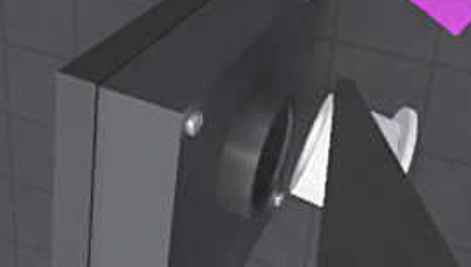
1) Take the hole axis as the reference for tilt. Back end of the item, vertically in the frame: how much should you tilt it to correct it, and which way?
6°, up

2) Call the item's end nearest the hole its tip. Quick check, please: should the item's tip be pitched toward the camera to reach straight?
No

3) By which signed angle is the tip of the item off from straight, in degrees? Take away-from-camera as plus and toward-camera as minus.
-16°

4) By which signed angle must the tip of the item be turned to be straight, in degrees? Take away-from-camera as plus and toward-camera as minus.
+16°

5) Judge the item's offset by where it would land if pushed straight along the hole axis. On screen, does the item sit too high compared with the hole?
Yes

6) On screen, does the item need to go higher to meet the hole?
No

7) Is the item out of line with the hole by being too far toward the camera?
Yes
